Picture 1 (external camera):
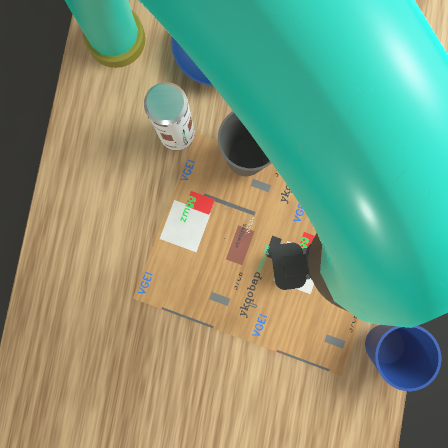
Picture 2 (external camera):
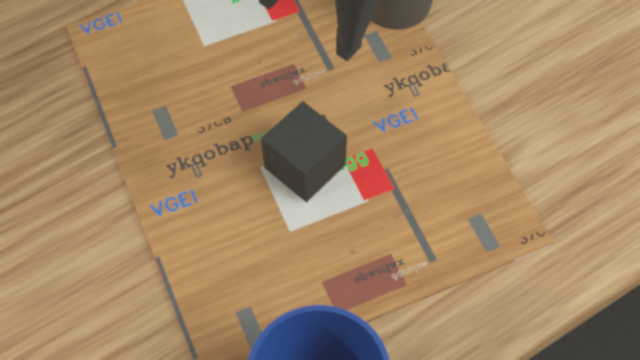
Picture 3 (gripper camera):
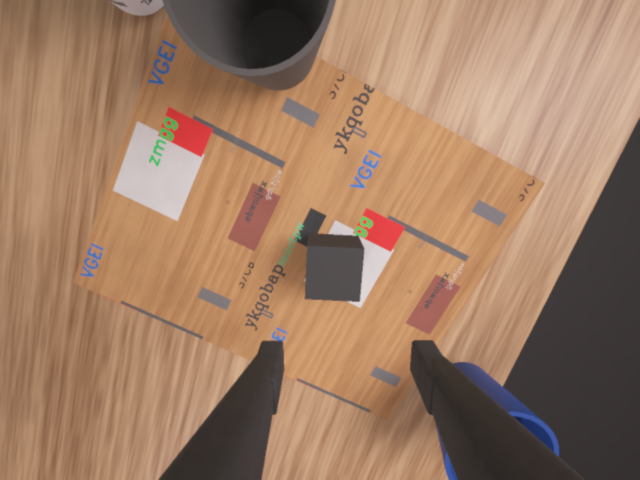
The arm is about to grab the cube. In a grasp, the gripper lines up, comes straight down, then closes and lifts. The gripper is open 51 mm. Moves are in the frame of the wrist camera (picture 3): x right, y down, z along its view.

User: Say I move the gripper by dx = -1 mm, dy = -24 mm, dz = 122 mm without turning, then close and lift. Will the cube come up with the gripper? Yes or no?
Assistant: Yes

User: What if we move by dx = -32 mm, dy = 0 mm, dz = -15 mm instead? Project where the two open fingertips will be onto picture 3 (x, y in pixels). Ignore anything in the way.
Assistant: (191, 369) and (332, 368)

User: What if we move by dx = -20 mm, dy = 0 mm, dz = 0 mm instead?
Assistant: (234, 355) and (360, 355)

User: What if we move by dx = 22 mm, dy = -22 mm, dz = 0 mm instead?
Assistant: (339, 301) and (465, 301)

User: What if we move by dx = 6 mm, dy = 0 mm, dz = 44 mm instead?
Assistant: (304, 328) and (399, 328)

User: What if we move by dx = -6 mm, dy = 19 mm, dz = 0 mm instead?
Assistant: (270, 403) and (396, 403)

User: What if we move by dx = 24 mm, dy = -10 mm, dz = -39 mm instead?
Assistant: (352, 366) and (529, 365)

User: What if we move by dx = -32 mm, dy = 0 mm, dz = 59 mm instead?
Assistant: (240, 320) and (328, 320)

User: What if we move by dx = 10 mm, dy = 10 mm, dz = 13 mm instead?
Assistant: (309, 368) and (425, 368)
